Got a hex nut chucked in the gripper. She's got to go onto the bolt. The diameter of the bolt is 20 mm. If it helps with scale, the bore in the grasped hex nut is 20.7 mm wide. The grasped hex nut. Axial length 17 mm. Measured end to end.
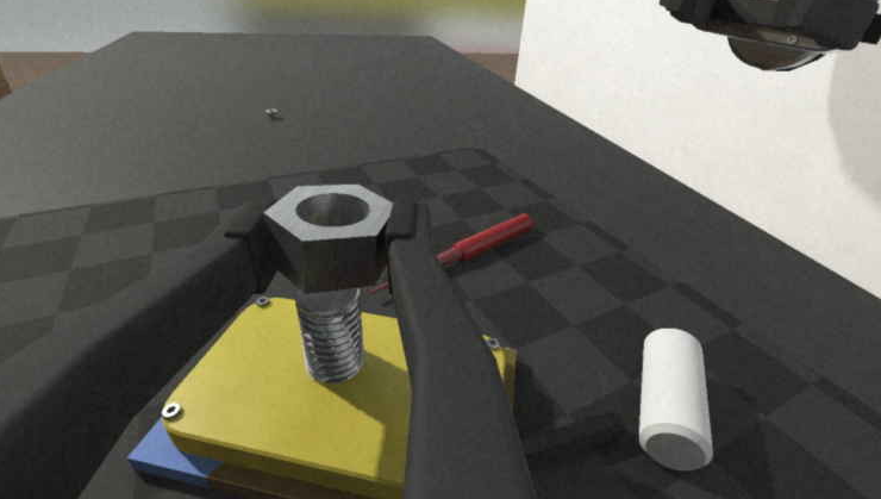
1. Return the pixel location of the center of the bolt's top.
[327, 291]
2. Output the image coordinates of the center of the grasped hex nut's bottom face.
[334, 258]
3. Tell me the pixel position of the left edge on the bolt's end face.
[296, 295]
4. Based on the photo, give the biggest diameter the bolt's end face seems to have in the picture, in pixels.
61 px
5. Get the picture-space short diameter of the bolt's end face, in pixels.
38 px
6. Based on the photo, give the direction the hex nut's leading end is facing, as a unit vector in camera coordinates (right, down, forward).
[-0.11, 0.87, 0.48]
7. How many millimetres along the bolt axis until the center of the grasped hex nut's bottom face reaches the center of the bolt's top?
10.0 mm
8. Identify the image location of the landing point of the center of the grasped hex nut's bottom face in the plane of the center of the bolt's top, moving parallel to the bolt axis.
[337, 283]
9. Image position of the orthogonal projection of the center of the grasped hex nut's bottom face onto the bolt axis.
[324, 265]
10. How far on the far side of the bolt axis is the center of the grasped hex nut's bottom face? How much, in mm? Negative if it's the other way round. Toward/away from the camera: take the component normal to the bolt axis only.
3.2
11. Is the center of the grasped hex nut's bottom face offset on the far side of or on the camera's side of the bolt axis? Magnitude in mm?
Far side, 3.2 mm
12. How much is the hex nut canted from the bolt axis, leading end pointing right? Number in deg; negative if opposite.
-4
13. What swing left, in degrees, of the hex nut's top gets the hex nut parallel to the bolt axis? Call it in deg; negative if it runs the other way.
4
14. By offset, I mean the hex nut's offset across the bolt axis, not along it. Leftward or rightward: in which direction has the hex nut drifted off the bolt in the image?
Rightward
